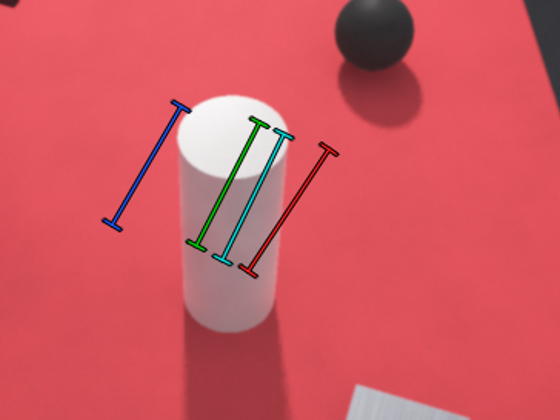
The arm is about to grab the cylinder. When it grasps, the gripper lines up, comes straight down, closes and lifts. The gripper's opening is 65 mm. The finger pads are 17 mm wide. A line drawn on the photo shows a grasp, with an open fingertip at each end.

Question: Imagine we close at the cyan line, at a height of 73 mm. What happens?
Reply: It's held firmly, and lifts cleanly.
